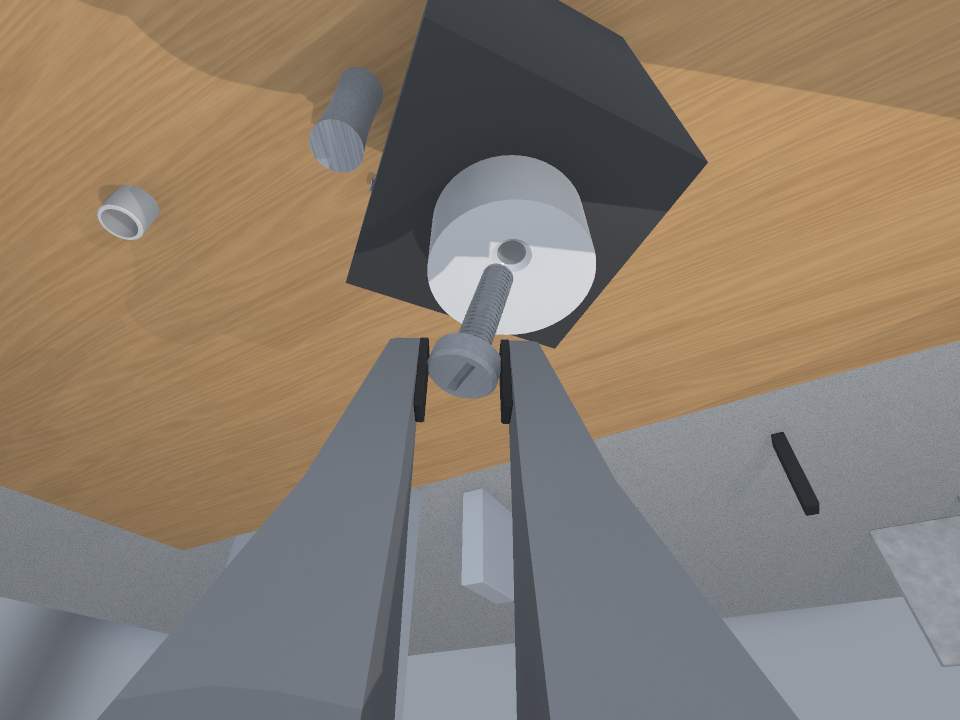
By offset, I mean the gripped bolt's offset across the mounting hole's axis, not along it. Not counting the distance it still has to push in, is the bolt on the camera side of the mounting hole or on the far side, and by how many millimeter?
On the camera side, 7.1 mm.
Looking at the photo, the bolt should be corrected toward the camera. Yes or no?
No
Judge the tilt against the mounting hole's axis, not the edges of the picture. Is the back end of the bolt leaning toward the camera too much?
Yes
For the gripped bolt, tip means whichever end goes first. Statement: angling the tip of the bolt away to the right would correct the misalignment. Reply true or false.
false
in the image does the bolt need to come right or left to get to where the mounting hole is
right
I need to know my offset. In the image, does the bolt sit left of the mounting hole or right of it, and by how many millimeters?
Left of it, 3.9 mm
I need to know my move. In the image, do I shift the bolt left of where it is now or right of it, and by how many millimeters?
Right of it, 3.9 mm
